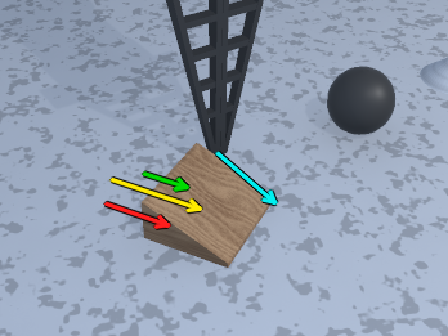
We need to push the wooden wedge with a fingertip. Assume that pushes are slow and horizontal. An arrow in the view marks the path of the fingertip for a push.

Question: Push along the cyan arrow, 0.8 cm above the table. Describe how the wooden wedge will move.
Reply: It slides, and turns clockwise by about 15° (seen from above).
